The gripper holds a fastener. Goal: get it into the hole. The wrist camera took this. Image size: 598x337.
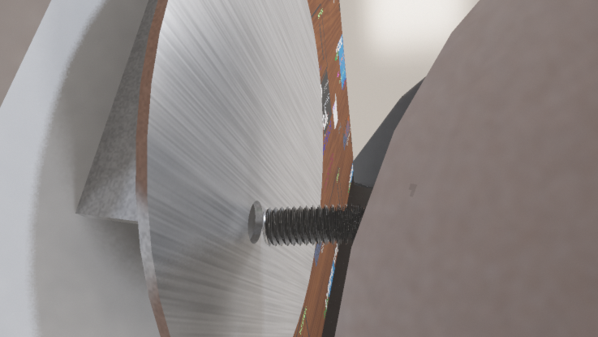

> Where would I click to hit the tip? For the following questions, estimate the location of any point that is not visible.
(266, 226)

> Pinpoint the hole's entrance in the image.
(255, 222)

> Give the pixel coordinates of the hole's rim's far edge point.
(262, 222)

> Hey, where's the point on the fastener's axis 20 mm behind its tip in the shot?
(345, 223)

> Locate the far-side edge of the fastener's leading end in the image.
(270, 227)

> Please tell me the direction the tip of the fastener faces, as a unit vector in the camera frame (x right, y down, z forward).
[-0.95, 0.12, 0.30]

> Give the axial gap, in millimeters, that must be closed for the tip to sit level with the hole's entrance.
3.2 mm

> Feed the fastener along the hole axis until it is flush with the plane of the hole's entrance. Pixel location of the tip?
(255, 225)

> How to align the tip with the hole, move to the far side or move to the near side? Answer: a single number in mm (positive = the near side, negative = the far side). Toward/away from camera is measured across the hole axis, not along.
-0.3

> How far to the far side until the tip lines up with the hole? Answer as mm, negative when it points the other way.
0.3

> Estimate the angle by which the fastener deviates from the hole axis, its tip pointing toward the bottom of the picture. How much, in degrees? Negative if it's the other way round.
8.0

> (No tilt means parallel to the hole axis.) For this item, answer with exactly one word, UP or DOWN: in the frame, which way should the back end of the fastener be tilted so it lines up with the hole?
DOWN

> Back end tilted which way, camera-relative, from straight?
Away from the camera.
